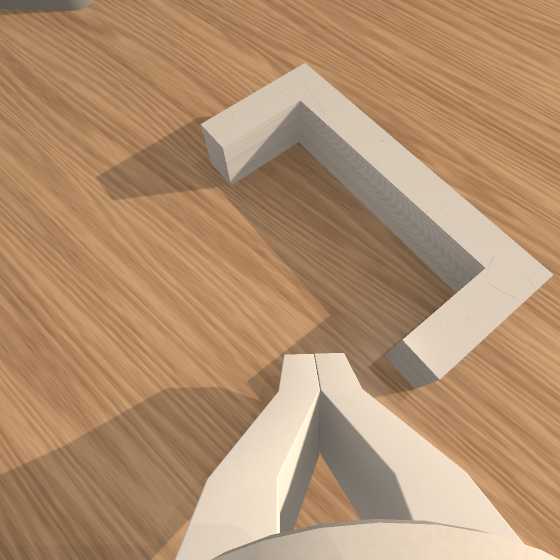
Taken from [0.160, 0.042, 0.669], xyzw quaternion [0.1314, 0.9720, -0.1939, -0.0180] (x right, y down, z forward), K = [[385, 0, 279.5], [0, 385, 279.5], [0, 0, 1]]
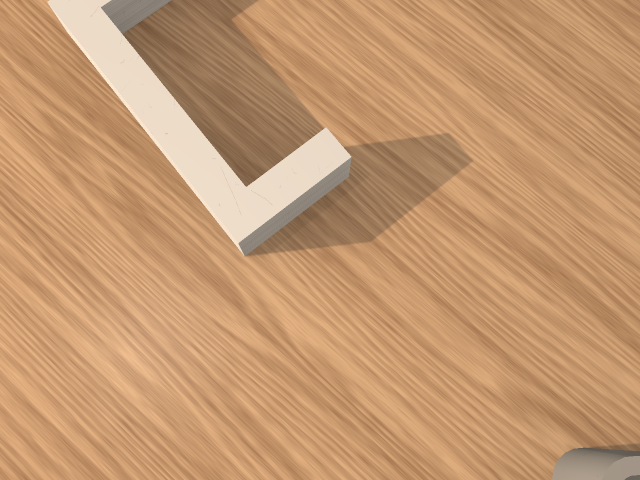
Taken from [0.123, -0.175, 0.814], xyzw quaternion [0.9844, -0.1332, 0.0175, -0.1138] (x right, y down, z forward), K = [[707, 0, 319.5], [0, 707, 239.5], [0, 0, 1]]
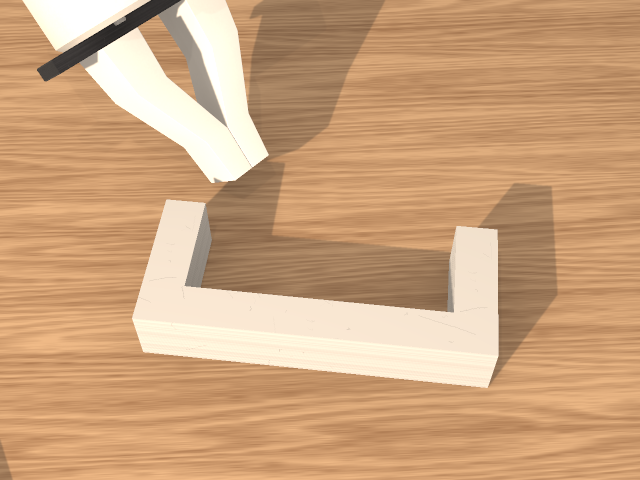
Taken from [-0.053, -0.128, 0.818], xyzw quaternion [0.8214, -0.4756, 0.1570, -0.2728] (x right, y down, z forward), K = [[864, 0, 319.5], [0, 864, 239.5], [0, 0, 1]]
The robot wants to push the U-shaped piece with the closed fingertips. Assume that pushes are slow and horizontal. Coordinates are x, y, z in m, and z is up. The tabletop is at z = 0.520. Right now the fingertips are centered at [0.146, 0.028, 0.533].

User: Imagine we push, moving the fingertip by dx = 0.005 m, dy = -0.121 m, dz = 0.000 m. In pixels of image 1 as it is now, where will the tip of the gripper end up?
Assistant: [224, 124]

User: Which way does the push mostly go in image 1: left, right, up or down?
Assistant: up

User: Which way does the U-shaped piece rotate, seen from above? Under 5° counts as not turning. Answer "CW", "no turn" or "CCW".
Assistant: CW

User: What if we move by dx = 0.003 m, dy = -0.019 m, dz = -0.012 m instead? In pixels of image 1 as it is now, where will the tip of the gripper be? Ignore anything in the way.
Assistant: [290, 341]

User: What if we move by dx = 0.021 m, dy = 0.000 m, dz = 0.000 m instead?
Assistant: [253, 400]

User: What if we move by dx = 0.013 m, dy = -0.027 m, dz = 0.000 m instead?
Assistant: [258, 320]
